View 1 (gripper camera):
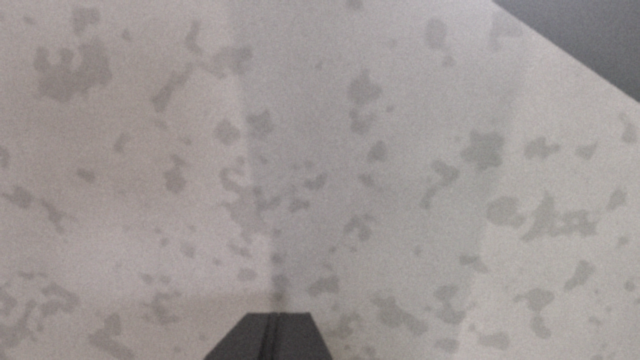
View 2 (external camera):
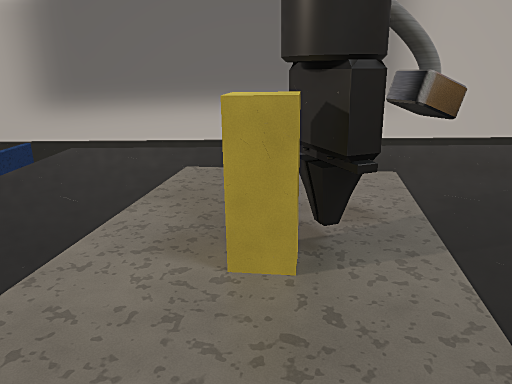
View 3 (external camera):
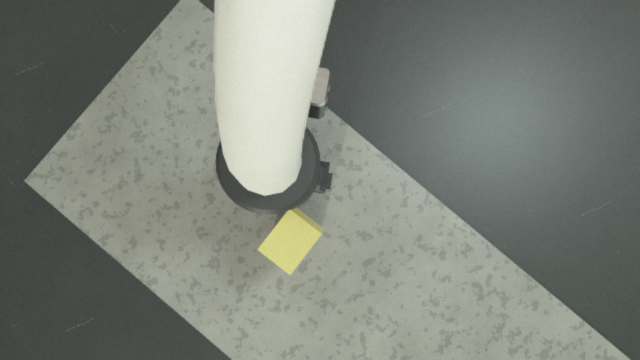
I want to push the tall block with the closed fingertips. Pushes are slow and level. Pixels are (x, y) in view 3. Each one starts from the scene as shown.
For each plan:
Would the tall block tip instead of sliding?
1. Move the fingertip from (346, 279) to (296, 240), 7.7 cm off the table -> Yes.
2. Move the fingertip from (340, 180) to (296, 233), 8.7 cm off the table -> Yes.
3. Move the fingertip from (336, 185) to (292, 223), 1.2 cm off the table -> No.
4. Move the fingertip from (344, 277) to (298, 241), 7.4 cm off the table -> Yes.
